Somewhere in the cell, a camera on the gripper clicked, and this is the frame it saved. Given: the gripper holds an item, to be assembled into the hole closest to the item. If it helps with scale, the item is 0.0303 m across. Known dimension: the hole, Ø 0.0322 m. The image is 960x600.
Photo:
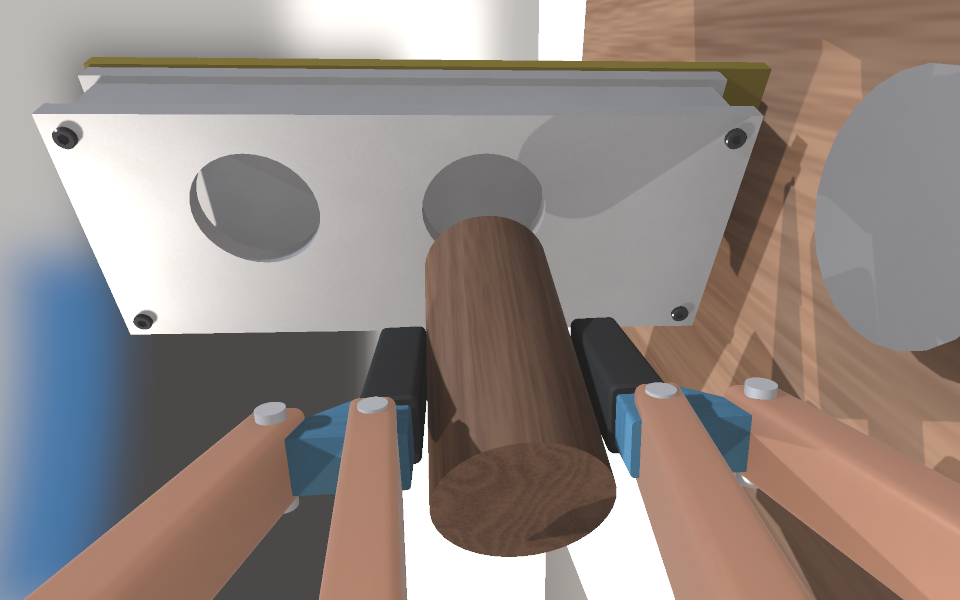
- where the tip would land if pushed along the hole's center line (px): (481, 234)
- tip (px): (485, 269)
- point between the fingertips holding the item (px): (499, 349)

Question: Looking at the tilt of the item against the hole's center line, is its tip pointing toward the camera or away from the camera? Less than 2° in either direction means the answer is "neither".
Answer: away

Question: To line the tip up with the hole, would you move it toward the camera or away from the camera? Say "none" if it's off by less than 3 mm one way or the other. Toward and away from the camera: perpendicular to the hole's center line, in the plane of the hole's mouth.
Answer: toward

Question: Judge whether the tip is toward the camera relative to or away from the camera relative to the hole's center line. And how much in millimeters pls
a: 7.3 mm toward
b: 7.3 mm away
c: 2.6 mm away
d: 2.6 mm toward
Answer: b
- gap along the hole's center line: 15.6 mm
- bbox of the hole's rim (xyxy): [422, 154, 545, 259]
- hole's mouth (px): (483, 210)
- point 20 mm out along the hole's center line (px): (489, 255)
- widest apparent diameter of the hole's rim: 123 px
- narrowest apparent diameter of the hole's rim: 106 px
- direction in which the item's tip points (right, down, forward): [-0.07, -0.60, 0.80]
